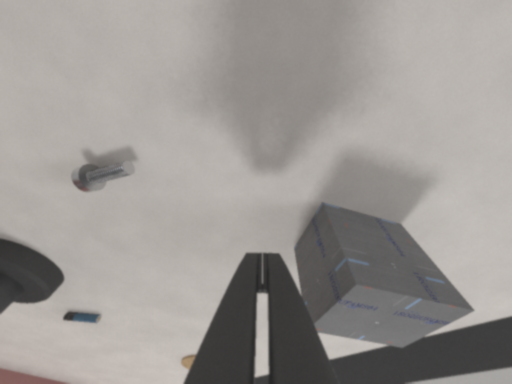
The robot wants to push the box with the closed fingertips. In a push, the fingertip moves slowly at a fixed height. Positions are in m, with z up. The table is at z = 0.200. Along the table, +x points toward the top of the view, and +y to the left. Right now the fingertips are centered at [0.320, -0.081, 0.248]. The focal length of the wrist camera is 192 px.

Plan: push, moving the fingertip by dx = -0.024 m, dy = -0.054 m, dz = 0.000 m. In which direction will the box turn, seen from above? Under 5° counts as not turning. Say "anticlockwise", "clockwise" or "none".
none
